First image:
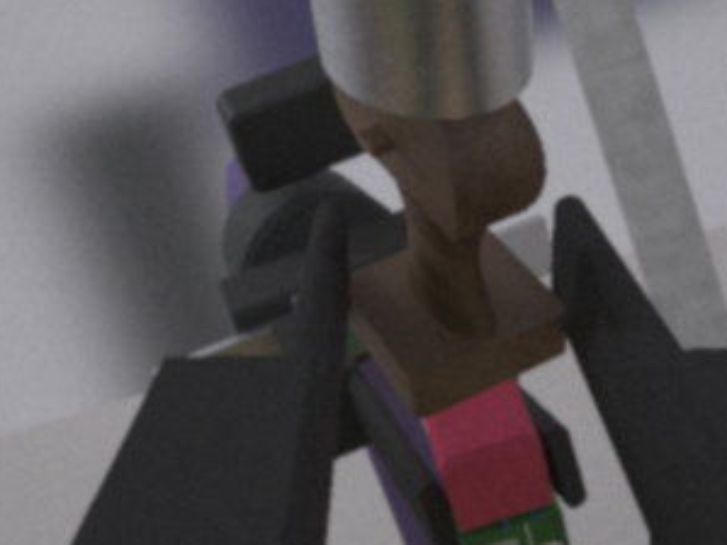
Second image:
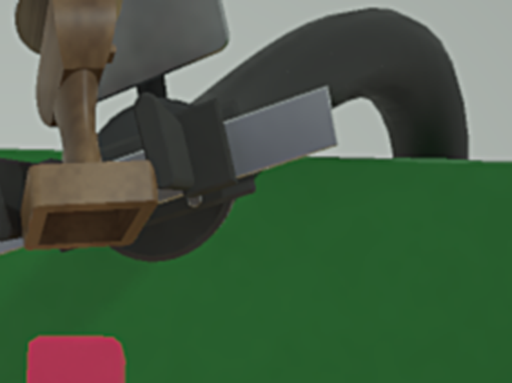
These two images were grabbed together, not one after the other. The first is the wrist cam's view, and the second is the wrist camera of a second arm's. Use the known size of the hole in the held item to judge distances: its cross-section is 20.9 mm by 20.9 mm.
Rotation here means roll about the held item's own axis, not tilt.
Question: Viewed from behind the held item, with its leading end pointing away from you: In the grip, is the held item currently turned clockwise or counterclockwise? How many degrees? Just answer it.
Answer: Counterclockwise, 26°
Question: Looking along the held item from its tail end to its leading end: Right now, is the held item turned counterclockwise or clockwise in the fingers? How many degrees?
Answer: Counterclockwise, 26°
